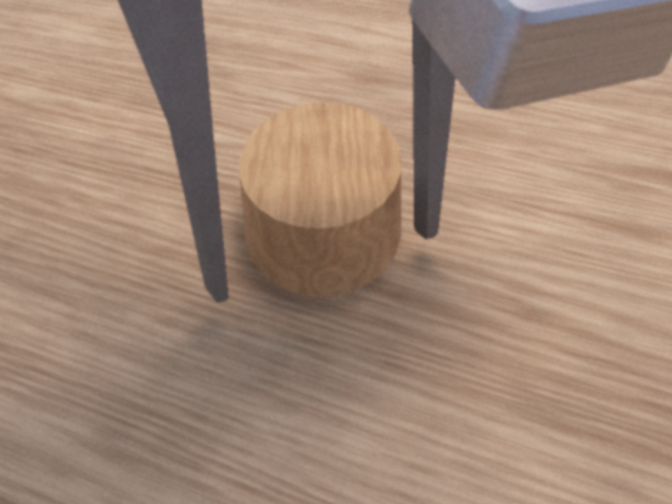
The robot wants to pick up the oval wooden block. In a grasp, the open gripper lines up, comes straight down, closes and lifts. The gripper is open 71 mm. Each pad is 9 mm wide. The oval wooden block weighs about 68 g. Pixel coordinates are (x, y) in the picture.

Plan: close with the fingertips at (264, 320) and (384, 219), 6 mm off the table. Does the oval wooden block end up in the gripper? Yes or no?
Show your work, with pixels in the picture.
Way in: a finger hits the oval wooden block at (380, 164).
Answer: No
